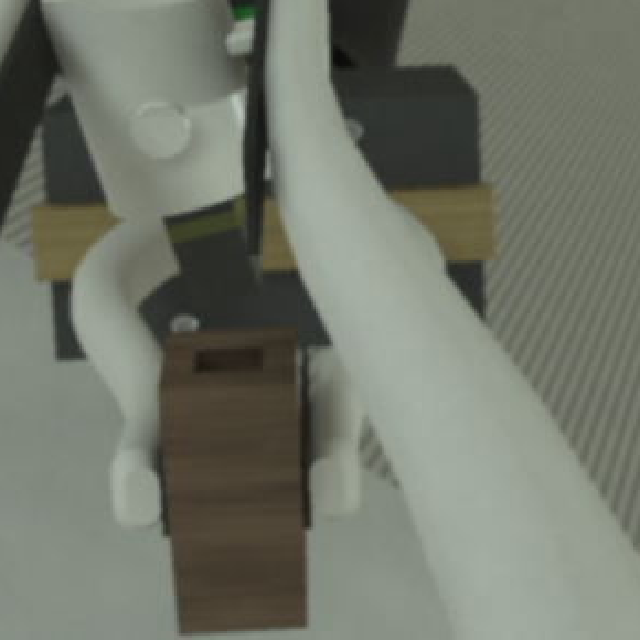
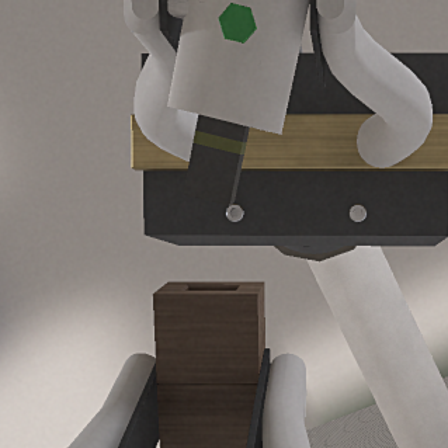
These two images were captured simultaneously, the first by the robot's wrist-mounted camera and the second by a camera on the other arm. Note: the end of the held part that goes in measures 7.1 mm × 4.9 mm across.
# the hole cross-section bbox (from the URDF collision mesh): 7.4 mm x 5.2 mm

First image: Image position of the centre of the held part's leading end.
[229, 290]
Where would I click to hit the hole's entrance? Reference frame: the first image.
[229, 357]
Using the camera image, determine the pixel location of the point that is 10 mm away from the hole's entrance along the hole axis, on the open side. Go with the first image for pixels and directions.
[223, 274]
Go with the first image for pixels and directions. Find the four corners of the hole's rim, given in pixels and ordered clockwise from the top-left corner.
[196, 346], [263, 343], [262, 367], [193, 371]
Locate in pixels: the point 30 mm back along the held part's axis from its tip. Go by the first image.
[139, 18]
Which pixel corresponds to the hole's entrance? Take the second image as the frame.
[211, 287]
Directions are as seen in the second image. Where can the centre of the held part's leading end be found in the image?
[208, 199]
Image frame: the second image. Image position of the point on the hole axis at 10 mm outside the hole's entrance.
[209, 218]
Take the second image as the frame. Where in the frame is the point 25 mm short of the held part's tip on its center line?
[243, 28]
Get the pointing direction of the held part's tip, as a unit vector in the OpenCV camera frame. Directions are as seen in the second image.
[-0.23, 0.94, 0.24]
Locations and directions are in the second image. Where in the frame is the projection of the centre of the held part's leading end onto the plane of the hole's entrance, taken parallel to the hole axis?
[211, 279]
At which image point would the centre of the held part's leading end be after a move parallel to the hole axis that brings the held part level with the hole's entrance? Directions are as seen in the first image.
[235, 395]
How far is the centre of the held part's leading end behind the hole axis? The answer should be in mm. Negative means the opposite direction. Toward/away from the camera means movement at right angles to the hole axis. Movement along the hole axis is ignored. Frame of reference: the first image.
-8
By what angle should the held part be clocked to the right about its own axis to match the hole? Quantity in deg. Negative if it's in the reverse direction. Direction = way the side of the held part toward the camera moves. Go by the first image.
1
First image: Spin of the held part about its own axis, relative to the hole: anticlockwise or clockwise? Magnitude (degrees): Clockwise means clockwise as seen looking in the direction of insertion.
clockwise, 1°
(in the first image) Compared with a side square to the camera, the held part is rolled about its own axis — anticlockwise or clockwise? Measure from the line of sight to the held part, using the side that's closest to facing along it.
clockwise
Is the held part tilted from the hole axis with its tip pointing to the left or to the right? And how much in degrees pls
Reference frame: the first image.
right, 13°
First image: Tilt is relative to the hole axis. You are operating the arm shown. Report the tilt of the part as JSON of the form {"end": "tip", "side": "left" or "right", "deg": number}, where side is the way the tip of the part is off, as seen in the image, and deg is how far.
{"end": "tip", "side": "right", "deg": 13}
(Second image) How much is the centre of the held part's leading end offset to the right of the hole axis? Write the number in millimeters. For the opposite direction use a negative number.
0
